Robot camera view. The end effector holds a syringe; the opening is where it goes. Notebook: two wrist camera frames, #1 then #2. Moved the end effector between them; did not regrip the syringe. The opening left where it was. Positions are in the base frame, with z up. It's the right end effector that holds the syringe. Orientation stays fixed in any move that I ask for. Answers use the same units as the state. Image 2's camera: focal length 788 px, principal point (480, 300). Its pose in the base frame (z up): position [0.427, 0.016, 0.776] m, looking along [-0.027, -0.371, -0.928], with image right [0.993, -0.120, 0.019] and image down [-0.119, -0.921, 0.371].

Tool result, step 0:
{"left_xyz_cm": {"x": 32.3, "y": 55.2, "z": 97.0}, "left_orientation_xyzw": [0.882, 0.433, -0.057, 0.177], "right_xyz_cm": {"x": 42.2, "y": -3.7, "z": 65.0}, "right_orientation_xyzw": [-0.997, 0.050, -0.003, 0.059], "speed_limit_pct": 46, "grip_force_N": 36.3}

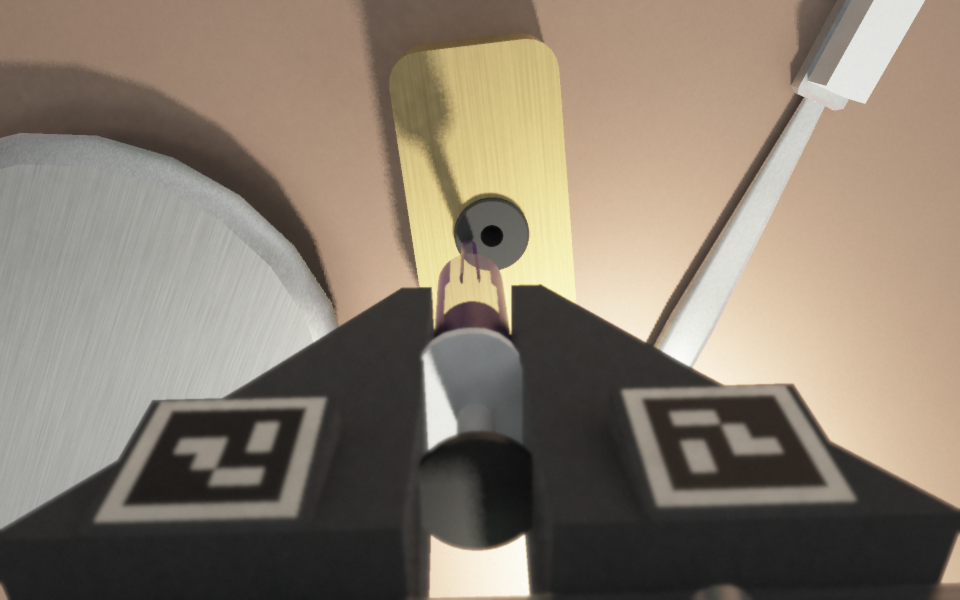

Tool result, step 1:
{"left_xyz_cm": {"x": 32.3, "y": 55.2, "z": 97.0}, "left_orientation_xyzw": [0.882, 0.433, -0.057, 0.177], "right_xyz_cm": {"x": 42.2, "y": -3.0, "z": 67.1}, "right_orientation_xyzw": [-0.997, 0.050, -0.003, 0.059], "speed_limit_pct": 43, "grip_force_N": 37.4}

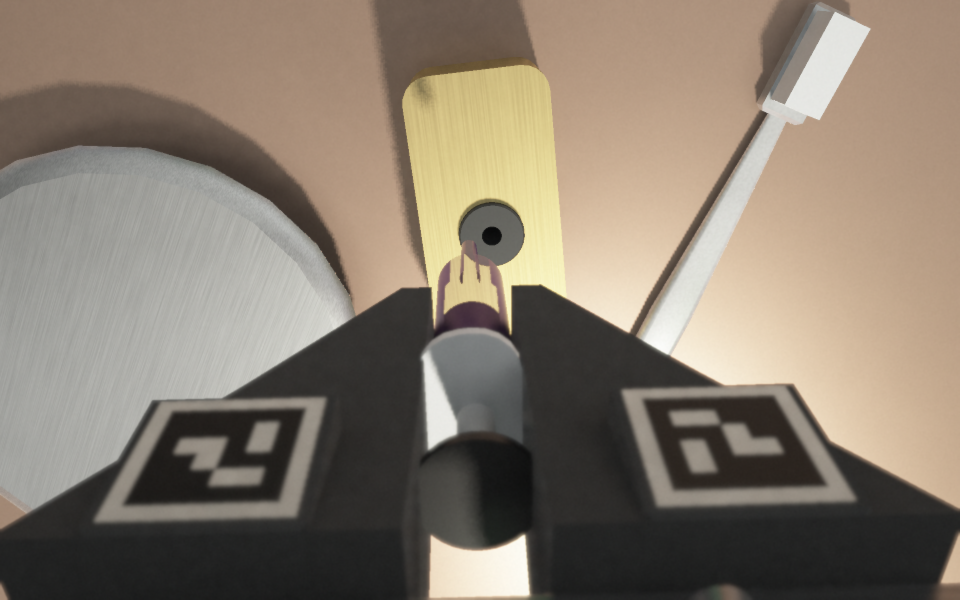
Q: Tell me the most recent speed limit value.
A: 43%
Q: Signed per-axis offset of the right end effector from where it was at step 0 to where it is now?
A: {"x": 0.0, "y": 0.7, "z": 2.1}
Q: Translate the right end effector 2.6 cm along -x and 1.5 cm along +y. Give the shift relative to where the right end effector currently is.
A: {"x": -2.6, "y": 1.5, "z": 0.0}
